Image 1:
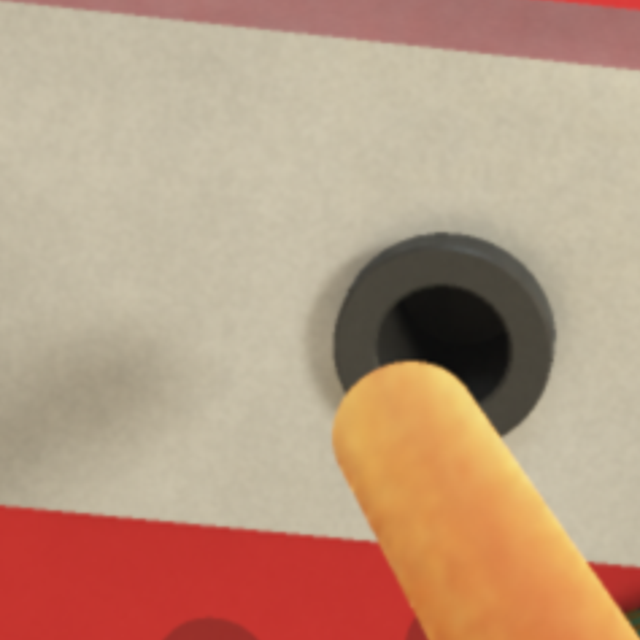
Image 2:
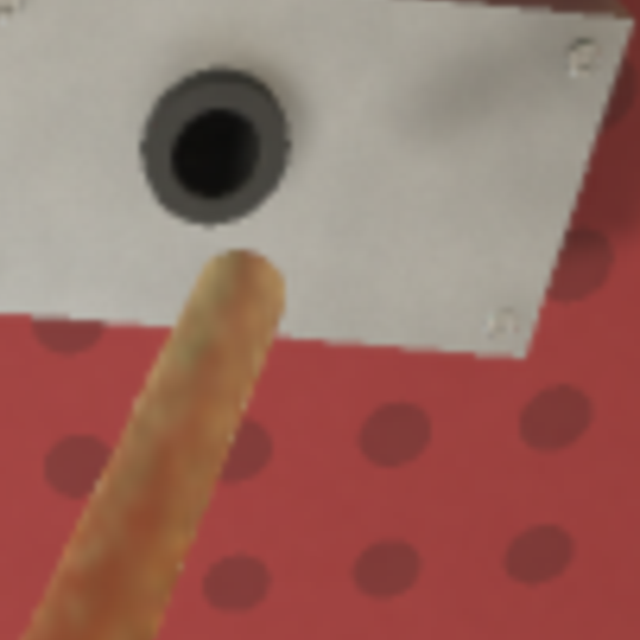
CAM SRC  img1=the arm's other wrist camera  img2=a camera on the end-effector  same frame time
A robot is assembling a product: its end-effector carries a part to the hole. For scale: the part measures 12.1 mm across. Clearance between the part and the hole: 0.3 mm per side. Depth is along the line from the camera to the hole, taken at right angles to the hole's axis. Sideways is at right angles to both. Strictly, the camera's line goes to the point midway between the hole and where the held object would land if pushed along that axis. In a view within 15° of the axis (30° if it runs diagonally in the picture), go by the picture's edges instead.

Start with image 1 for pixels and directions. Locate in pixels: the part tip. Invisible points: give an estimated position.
(405, 431)
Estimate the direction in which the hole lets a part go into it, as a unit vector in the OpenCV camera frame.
[-0.04, -0.28, 0.96]
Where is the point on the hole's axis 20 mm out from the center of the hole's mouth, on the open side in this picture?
(419, 423)
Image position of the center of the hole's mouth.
(442, 350)
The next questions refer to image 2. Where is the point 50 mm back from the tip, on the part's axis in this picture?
(156, 486)
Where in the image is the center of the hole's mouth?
(216, 155)
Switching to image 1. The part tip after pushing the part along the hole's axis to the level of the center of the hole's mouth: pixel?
(446, 305)
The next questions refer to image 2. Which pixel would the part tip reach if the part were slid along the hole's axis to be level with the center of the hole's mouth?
(210, 187)
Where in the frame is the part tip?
(240, 295)
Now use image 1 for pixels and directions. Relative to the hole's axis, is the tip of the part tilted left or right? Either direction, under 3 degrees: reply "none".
left
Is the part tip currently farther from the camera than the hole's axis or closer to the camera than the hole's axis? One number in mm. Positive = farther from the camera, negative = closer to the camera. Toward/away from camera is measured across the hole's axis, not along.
-4.5
